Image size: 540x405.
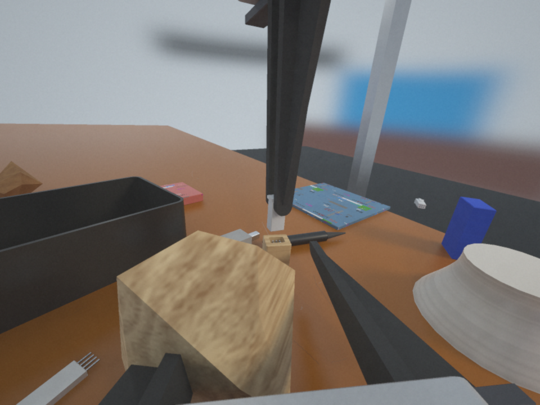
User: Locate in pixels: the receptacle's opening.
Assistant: (276, 239)
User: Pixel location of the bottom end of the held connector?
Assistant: (275, 228)
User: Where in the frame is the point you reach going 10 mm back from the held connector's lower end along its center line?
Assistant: (276, 215)
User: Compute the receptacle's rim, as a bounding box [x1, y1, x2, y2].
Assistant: [268, 236, 285, 242]
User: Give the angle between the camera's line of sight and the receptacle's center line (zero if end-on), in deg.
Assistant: 59
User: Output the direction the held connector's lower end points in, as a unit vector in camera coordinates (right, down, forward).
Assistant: [-0.06, 0.93, 0.35]
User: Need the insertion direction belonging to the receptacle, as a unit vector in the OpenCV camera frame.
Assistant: [-0.07, 0.92, 0.38]
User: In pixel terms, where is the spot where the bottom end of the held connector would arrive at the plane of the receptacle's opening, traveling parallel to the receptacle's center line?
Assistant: (274, 239)
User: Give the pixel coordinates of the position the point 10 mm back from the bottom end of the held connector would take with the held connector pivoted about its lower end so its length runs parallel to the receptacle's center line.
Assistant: (276, 215)
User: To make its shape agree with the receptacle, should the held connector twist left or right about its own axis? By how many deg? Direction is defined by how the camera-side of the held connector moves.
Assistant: Hard to tell from this view: probably between 35° left and 4° left. I'd look again from closer, or from another side.
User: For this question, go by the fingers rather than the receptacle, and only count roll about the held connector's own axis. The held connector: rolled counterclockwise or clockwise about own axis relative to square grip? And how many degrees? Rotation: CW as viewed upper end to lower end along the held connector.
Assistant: Can't tell exactly from this view: somewhere between 7° clockwise and 24° counterclockwise. A closer look or another angle would help.
